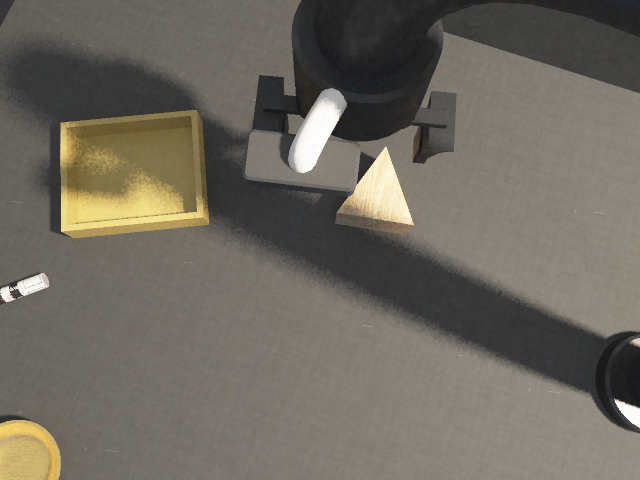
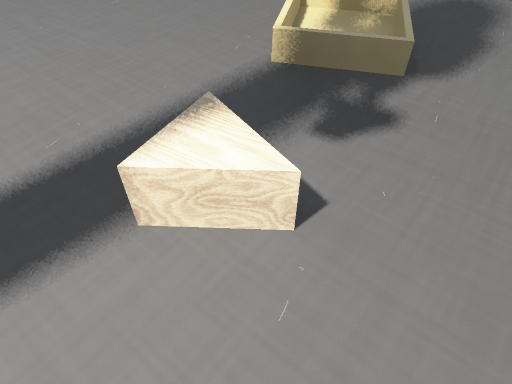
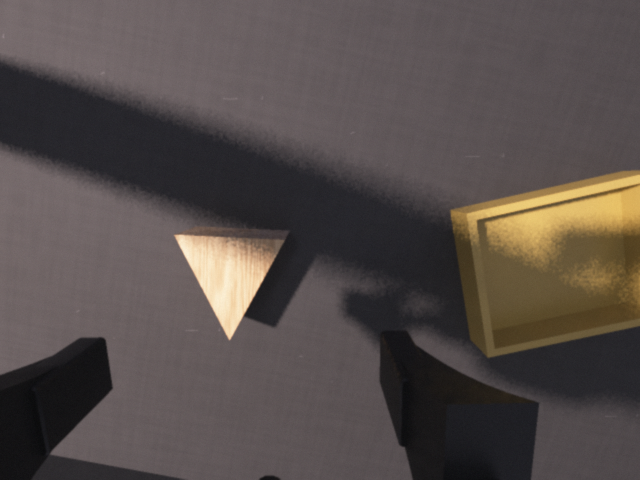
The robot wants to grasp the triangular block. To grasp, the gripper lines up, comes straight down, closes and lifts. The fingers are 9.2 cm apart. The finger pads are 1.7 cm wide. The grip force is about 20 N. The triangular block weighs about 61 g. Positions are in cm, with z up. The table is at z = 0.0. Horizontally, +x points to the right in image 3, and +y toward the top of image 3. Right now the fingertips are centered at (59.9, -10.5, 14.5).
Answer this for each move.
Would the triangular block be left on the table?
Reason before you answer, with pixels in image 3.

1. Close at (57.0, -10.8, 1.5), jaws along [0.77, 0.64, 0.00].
Open fingertips: (198, 306) and (291, 228)
Their height above the table: 1.5 cm
Way in: clear.
The fingers overlap it by 2.5 cm from their tips.
Width at the pads: 6.8 cm
Once gripped, the pads press on it about 10° from head-on.
Weight: about 61 g
Center of mass: (237, 265), 1.2 cm horizontally from the middle of where it's gripped
The pads can hold that.
Answer: No.
